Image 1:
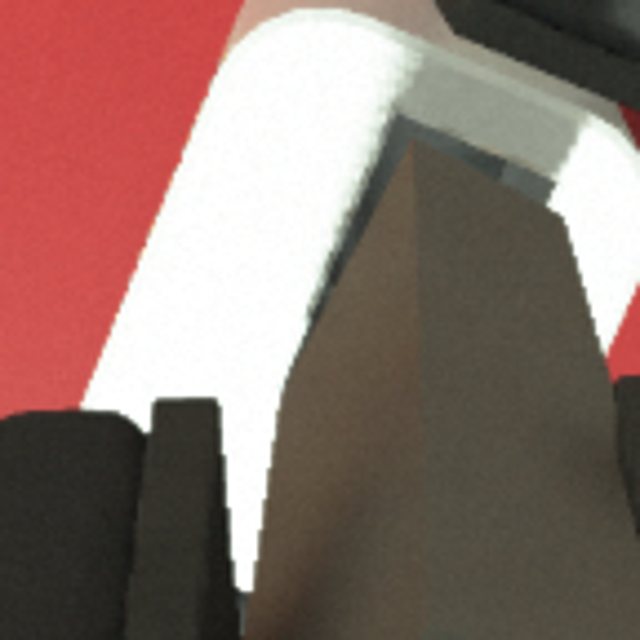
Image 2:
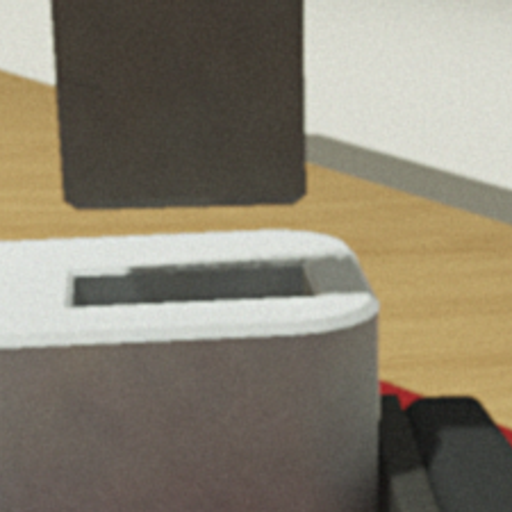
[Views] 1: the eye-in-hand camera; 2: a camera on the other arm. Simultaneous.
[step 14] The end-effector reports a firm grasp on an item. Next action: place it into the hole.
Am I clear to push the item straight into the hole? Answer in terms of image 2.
Not yet. Roll the item 4° counterclockwise, as seen from its rear end. Then guide it straight in.
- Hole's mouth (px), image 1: [420, 284]
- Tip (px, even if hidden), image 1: [420, 304]
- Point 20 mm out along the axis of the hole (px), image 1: [423, 362]
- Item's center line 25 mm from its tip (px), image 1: [425, 412]
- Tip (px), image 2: [187, 196]
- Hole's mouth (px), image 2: [190, 282]
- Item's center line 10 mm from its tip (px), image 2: [181, 37]
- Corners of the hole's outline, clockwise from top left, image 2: [73, 269], [302, 259], [316, 295], [70, 306]
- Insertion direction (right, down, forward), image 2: [0.03, 0.92, 0.40]
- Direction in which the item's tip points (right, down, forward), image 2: [0.03, 0.92, 0.40]
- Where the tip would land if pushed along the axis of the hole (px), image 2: [191, 282]
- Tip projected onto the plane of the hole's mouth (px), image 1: [420, 284]
